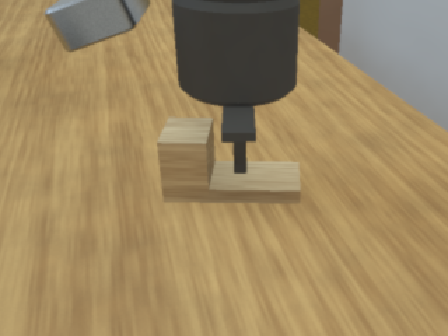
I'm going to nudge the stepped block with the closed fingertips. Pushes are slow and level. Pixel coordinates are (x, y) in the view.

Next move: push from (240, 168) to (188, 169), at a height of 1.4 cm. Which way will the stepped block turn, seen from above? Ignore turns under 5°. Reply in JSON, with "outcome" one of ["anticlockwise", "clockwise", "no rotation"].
{"outcome": "no rotation"}
